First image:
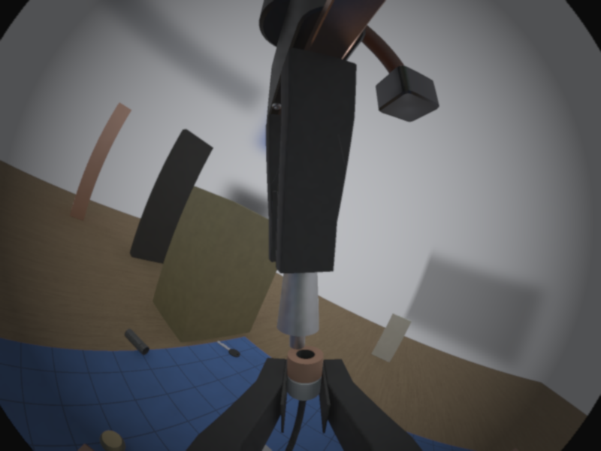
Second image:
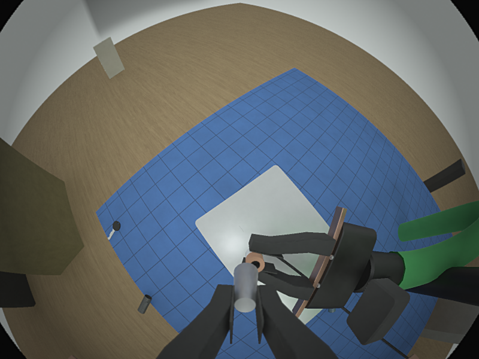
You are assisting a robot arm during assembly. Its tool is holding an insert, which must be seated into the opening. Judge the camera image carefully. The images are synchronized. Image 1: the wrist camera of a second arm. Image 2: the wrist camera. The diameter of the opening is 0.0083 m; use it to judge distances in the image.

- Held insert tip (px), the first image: (297, 345)
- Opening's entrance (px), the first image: (305, 354)
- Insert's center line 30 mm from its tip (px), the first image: (299, 287)
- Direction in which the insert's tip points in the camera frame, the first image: [-0.04, 1.00, -0.05]
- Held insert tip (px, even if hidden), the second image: (246, 267)
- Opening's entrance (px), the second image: (255, 265)
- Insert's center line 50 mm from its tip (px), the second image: (245, 303)
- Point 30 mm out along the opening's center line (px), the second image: (257, 284)
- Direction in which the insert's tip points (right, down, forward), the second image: [0.06, 0.03, 1.00]
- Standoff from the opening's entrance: 0.3 mm
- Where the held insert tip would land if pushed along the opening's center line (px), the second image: (246, 267)
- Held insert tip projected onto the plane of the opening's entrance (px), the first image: (297, 346)
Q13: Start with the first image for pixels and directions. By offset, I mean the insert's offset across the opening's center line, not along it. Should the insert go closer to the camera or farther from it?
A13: Closer
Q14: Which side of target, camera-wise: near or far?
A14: Far.
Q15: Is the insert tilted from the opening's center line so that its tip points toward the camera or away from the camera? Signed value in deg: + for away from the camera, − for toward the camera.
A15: -2
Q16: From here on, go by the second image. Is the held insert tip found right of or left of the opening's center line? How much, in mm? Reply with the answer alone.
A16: Left, 7.9 mm
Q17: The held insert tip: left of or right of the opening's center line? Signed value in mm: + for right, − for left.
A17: -7.9
